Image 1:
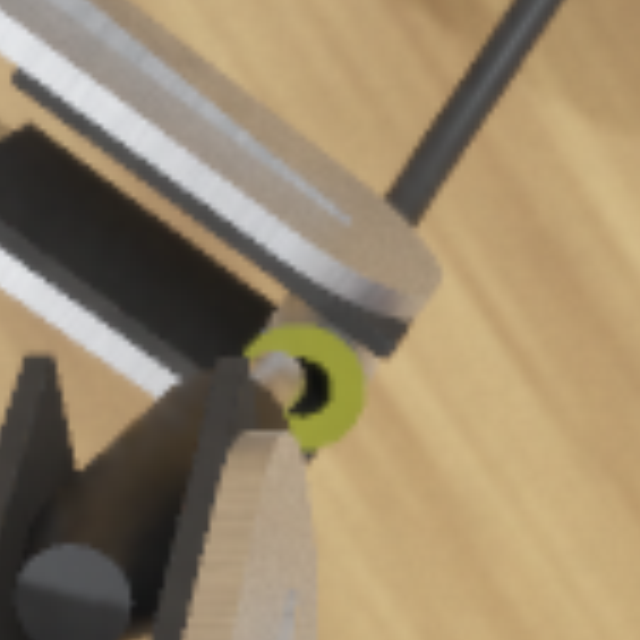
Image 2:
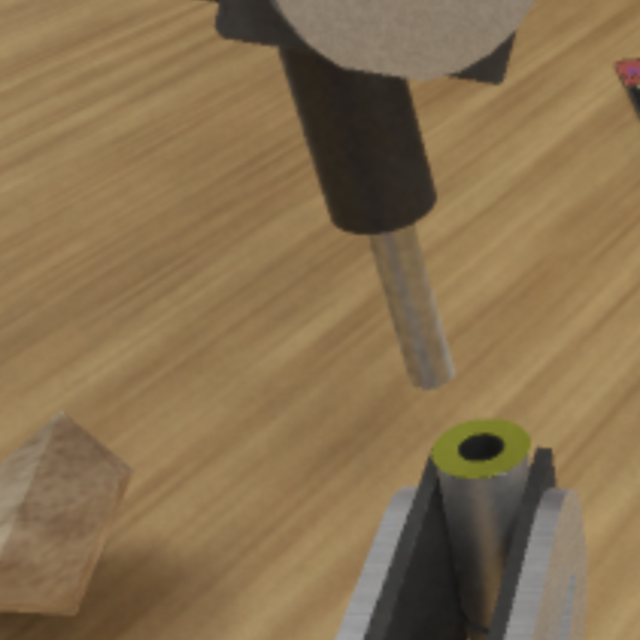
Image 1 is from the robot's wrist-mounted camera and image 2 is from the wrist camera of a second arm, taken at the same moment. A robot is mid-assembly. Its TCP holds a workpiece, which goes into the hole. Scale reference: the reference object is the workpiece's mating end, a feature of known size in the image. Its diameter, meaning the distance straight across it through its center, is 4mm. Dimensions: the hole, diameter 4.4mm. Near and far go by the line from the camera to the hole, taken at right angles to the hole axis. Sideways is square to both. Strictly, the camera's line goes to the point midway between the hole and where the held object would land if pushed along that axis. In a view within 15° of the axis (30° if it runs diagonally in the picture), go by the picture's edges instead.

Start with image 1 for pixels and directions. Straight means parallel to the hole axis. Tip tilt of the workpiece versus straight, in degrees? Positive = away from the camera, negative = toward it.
+4°
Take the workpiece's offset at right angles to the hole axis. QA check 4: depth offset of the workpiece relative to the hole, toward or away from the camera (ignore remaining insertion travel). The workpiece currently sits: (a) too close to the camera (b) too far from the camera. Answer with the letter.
a
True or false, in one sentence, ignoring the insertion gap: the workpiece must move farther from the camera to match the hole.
True, it must move farther from the camera.
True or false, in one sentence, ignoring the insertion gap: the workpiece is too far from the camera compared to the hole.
False, it is not too far from the camera.
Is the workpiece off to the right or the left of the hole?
It's off to the left.
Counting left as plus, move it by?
-1.8 mm
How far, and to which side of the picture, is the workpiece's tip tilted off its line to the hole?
4° to the right
